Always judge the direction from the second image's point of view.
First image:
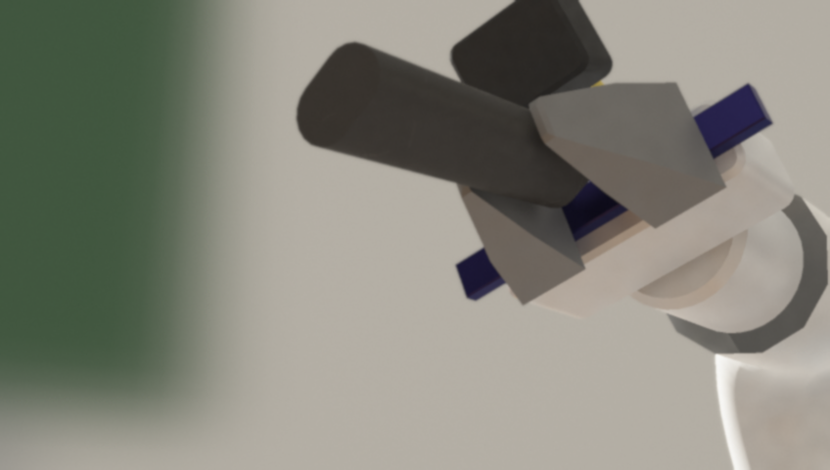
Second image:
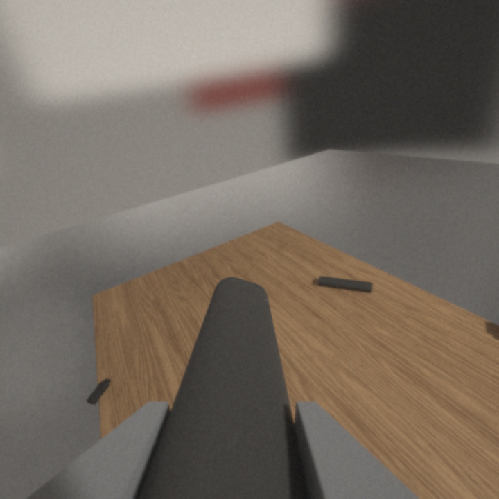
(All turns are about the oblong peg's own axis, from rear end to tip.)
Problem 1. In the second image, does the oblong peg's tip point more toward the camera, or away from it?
away
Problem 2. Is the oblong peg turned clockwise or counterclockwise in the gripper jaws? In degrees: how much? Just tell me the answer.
clockwise, 18°
